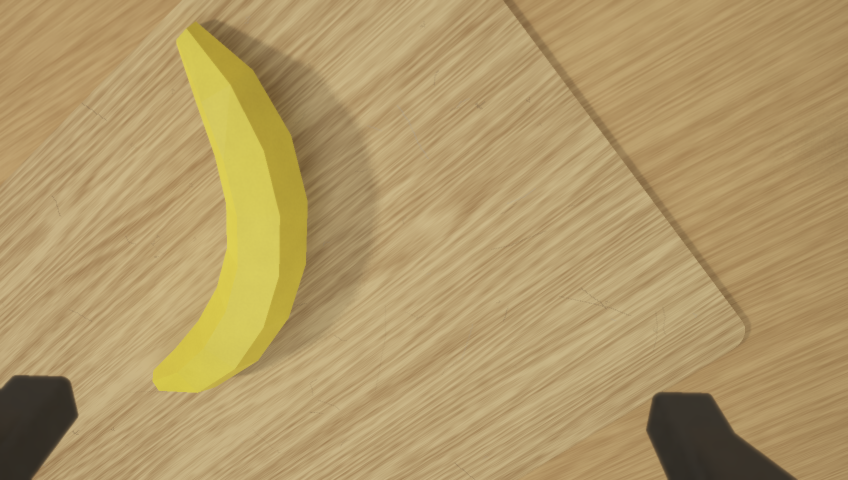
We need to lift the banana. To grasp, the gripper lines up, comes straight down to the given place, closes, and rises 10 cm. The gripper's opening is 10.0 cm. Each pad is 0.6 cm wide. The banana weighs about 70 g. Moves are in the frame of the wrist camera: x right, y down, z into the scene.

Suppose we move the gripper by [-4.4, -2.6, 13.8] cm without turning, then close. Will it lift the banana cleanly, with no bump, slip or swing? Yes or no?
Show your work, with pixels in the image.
Open fingertips: [150, 243] and [411, 250]
Their height above the table: 1.0 cm
Way in: clear.
The fingers overlap it by 1.6 cm from their tips.
Width at the pads: 3.0 cm
Once gripped, the pads press on it about 10° from head-on.
Weight: about 70 g
Center of mass: [242, 249], 0.7 cm horizontally from the middle of where it's gripped
The pads can hold that.
Answer: Yes

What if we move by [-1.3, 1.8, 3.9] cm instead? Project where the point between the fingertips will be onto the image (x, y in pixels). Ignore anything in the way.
[320, 439]
